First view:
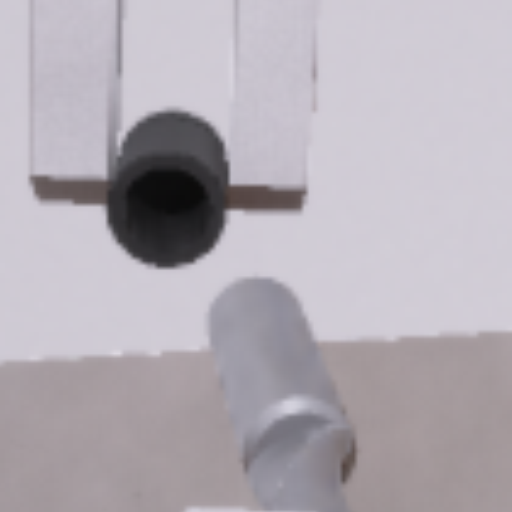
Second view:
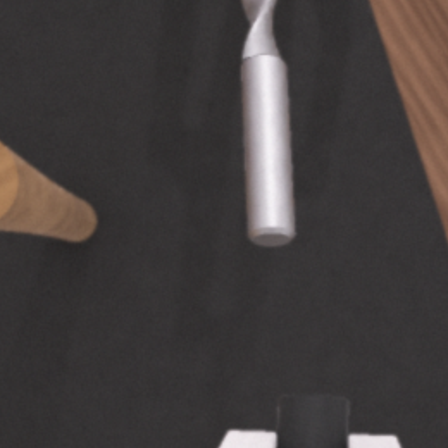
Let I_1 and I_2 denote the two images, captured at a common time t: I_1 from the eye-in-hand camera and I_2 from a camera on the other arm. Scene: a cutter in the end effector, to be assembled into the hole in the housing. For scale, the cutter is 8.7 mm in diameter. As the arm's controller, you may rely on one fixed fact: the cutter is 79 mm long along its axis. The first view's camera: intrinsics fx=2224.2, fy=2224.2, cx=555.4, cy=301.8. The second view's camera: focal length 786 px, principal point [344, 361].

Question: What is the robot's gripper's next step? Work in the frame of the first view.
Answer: Tilt the cutter's tail end 5.0° left and 2.3° up in the image, pivoting on its leading end. Move the cutter 8.5 mm left and 4.3 mm up in the image. Then guide it straight in.

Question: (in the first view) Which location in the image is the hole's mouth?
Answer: [166, 210]

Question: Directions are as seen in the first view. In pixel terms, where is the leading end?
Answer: [254, 320]

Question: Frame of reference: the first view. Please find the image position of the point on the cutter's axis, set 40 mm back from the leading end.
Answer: [308, 477]

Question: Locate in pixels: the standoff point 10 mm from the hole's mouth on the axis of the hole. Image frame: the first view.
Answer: [163, 231]

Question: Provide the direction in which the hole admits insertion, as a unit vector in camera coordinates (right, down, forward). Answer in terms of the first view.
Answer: [-0.14, -0.24, 0.96]

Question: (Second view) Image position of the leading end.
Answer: [271, 239]

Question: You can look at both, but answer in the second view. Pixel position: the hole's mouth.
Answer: [313, 397]

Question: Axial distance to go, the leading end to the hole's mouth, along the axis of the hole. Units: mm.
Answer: 29.3 mm

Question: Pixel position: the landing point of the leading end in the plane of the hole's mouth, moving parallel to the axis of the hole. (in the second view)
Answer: [264, 398]

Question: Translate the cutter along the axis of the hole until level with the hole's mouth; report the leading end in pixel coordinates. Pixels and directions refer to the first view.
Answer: [252, 248]
